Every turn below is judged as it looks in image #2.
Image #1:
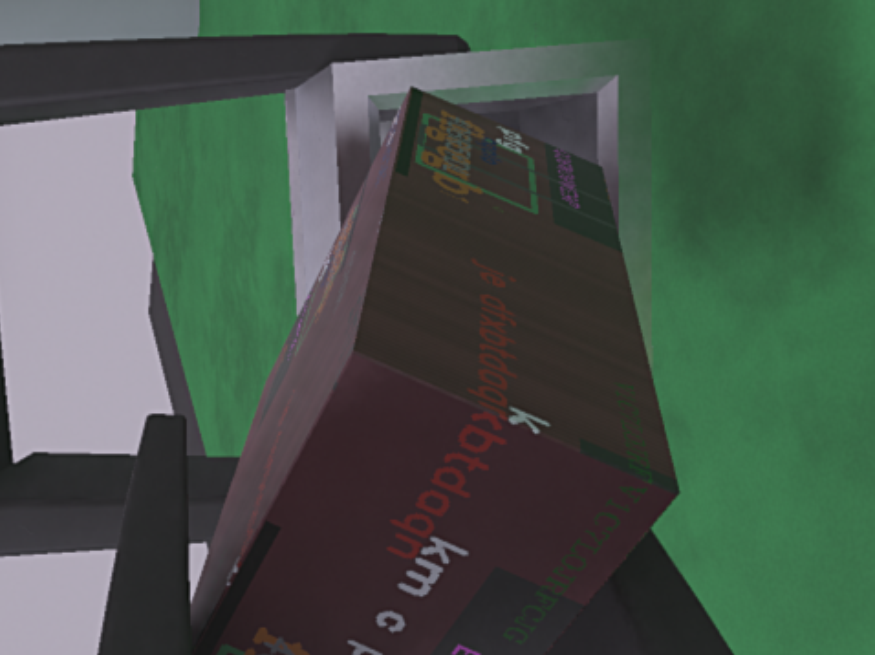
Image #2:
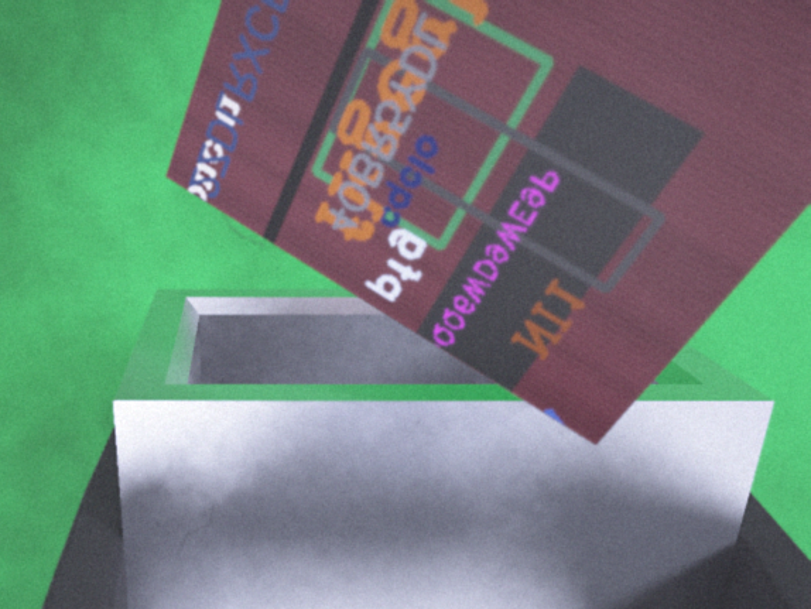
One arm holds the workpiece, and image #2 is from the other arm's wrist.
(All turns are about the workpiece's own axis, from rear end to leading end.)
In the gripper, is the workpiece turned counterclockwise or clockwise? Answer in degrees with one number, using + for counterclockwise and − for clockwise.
-18
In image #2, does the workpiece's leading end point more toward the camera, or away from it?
away
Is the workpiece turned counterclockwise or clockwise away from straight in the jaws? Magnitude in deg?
18° clockwise
